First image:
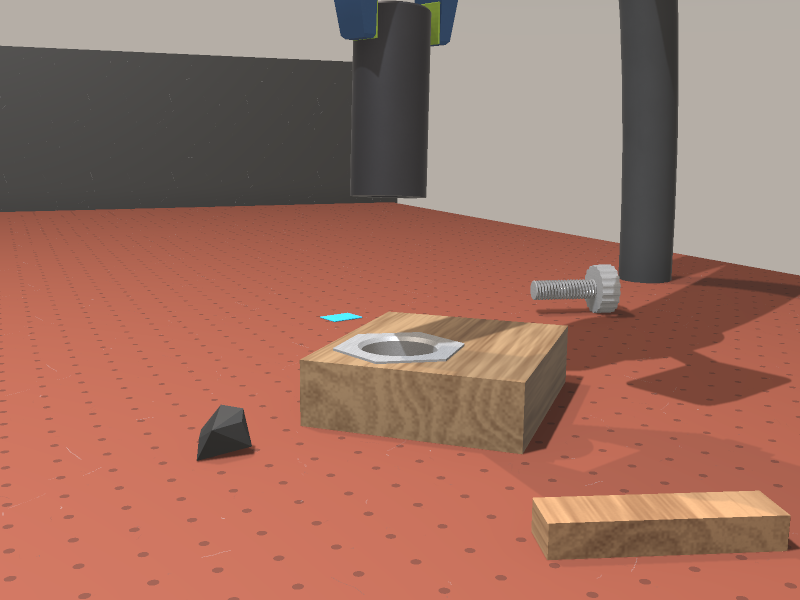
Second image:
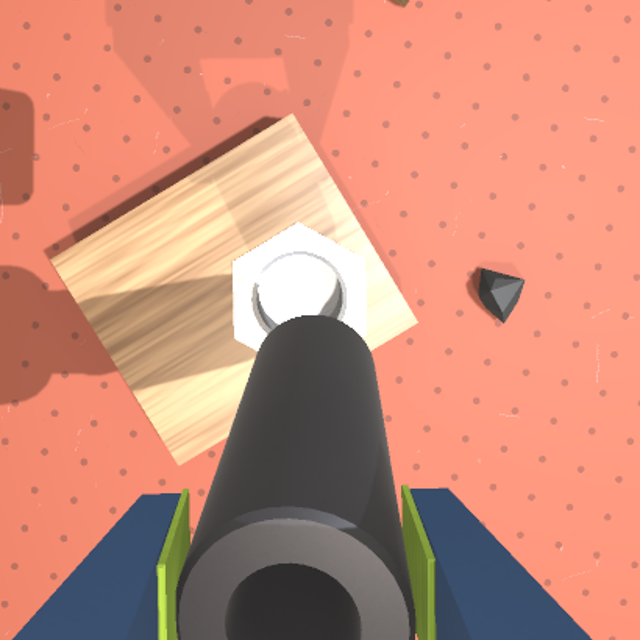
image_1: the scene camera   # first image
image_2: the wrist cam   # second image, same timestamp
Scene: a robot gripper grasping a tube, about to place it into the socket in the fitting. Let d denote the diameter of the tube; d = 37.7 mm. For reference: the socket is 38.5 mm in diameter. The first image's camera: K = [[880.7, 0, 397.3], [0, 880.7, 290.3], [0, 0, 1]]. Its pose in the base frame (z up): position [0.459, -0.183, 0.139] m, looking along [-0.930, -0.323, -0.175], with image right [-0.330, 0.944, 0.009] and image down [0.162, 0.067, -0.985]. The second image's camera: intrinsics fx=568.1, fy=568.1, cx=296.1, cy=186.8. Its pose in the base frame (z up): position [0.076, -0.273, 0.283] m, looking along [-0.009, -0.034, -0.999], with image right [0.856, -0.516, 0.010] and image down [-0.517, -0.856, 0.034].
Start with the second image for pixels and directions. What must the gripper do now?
Swing the tube's back end 4° right and 4° up in the image, pivoting on its leading end. Shift the tube 3.4 mm left and 5.9 mm up in the image. Then slide it straight in.
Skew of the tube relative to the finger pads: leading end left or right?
right
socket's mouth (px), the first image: (399, 345)
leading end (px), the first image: (388, 196)
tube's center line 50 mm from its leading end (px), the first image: (390, 93)
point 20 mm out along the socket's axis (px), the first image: (400, 306)
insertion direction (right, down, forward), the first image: [-0.01, 0.98, 0.18]
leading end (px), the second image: (314, 373)
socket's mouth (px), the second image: (299, 298)
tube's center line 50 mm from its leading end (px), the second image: (306, 469)
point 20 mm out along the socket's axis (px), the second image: (300, 310)
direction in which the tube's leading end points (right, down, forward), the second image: [0.07, -0.10, 0.99]
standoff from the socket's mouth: 74.8 mm
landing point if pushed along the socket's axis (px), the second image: (307, 312)
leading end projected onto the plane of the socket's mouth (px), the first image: (387, 344)
